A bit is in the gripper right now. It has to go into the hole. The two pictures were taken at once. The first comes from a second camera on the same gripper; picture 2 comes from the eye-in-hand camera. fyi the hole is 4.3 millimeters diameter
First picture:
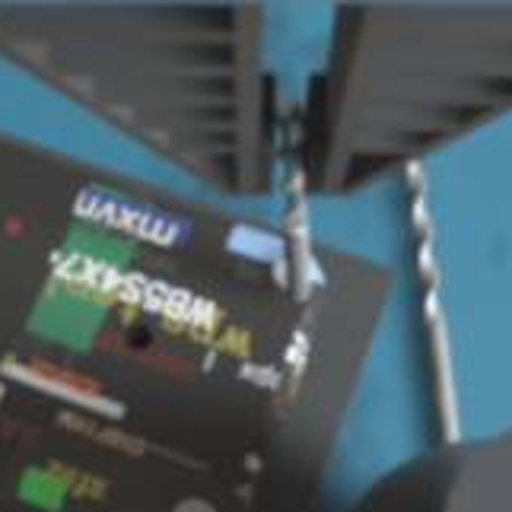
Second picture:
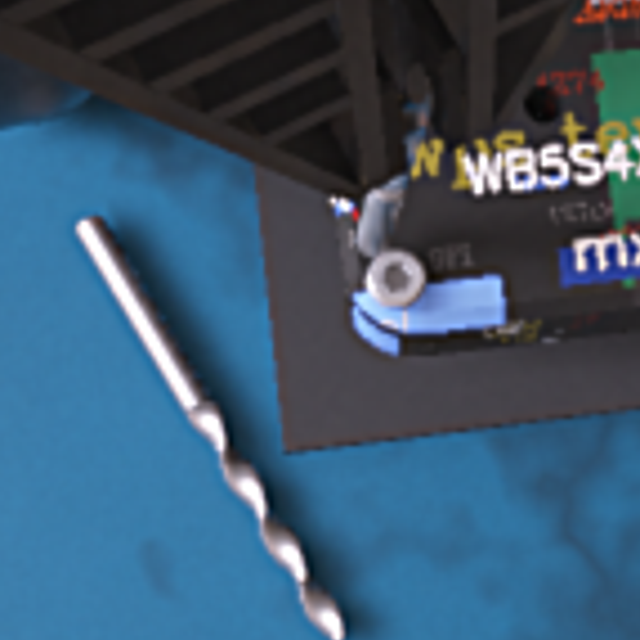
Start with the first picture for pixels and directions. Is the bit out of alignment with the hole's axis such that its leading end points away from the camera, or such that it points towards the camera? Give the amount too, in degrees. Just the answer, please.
towards, 1°
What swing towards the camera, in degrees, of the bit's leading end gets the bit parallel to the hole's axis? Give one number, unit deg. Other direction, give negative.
-1
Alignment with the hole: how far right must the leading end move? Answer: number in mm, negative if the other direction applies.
-24
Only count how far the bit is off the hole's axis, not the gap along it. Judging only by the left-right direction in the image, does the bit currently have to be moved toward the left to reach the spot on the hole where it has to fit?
Yes
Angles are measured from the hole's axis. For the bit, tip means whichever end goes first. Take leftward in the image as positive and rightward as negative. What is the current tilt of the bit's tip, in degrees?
-3°
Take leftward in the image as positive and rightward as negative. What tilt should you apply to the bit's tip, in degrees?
3°
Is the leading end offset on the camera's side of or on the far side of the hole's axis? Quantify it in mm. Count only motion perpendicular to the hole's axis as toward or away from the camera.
far side, 4 mm
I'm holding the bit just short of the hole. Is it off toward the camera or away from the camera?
It's off away from the camera.
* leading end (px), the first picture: x=298, y=292
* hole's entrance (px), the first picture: x=138, y=337
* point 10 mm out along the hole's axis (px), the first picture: x=133, y=314
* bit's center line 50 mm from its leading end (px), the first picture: x=288, y=128
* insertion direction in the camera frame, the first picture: [0.00, 0.45, 0.89]
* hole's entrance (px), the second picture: x=543, y=104
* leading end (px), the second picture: x=372, y=241
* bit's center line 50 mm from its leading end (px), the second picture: x=411, y=104
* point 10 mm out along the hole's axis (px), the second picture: x=551, y=77
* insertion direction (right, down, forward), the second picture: [-0.12, 0.20, 0.97]
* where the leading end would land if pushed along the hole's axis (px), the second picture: x=373, y=248
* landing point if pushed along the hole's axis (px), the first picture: x=297, y=301
